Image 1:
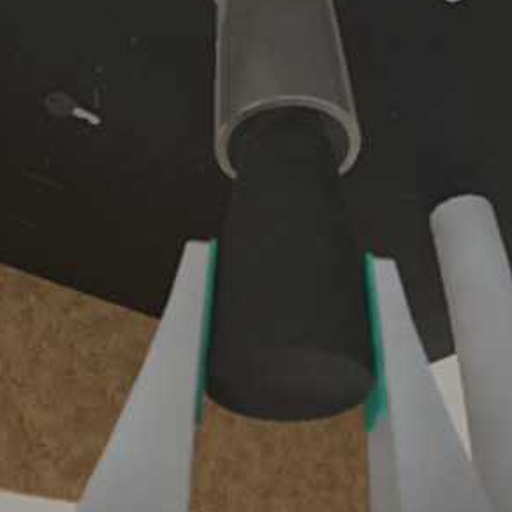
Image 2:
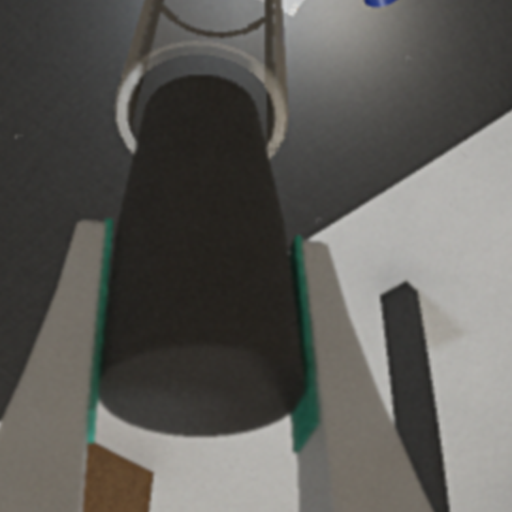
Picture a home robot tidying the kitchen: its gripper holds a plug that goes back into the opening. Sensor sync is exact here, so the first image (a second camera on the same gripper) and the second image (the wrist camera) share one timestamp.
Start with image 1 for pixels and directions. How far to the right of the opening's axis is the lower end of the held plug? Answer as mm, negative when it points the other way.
-0.1
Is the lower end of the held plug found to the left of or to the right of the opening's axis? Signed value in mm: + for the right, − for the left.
-0.1
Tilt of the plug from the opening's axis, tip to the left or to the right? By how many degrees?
4° right
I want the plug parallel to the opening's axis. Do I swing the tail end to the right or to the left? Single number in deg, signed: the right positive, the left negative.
+4
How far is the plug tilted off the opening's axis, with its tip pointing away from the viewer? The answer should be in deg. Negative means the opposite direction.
+7
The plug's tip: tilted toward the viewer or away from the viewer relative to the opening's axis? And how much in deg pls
7° away
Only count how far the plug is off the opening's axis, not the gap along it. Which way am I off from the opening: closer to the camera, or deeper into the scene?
Deeper into the scene.
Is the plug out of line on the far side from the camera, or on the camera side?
On the far side from the camera, 0.8 mm.
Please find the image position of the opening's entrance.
(288, 150)
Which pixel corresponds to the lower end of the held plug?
(288, 159)
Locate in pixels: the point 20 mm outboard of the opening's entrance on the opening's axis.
(298, 258)
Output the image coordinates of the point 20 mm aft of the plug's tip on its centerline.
(288, 259)
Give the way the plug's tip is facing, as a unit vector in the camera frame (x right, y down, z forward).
[0.00, -0.76, 0.65]
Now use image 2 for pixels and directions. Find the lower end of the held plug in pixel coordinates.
(200, 118)
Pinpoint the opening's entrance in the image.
(200, 118)
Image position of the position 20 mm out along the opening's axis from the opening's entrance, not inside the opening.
(188, 223)
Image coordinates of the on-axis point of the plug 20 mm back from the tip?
(200, 240)
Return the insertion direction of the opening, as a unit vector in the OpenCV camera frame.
[0.07, -0.68, 0.73]
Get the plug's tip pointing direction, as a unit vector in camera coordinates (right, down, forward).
[0.00, -0.76, 0.65]
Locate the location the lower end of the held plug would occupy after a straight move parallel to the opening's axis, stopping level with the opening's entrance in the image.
(201, 113)
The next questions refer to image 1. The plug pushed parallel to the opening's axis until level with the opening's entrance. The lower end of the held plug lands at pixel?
(287, 153)
